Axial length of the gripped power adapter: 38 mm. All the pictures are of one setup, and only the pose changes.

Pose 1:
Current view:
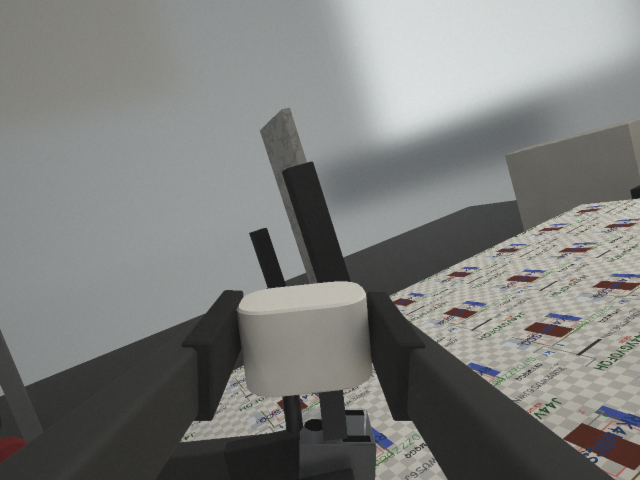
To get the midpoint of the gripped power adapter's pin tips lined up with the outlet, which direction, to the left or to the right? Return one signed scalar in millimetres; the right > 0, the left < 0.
5.6
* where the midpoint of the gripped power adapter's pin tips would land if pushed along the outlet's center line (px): (315, 430)

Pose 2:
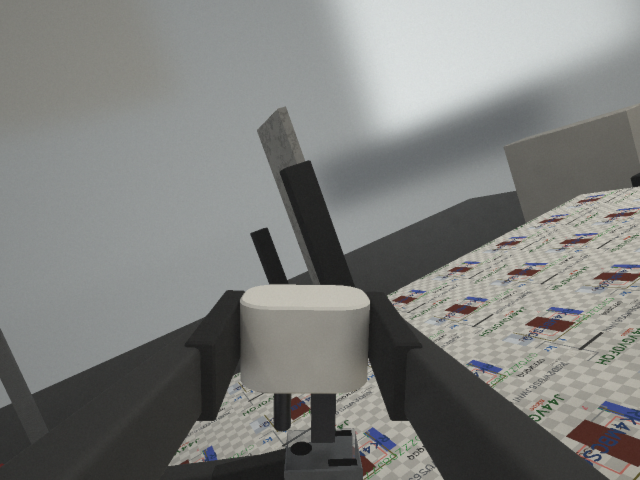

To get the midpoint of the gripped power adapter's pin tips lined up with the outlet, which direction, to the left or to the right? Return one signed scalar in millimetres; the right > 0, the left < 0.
5.1
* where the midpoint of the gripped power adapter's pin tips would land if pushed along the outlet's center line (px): (303, 447)

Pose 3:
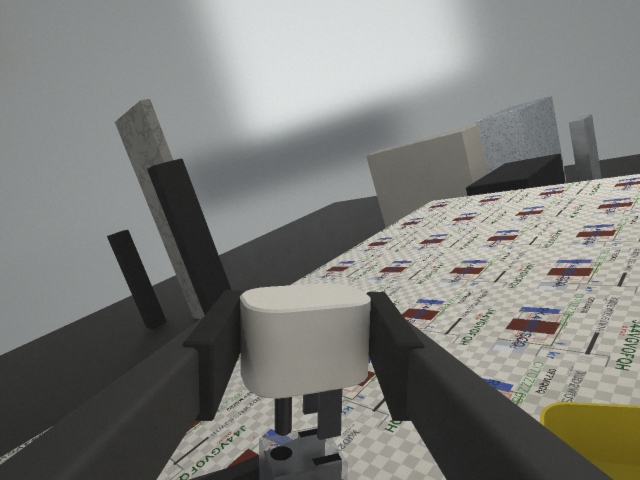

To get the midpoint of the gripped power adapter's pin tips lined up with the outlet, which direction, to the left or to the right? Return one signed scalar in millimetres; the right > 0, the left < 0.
-0.5
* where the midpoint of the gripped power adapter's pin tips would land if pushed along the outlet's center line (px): (303, 449)

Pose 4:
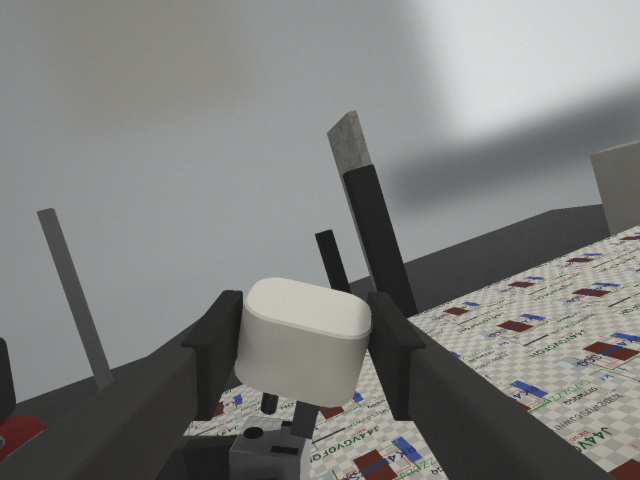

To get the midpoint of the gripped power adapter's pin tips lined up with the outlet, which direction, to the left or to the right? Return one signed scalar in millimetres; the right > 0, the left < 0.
-4.4
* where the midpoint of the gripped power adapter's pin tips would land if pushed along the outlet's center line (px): (287, 436)
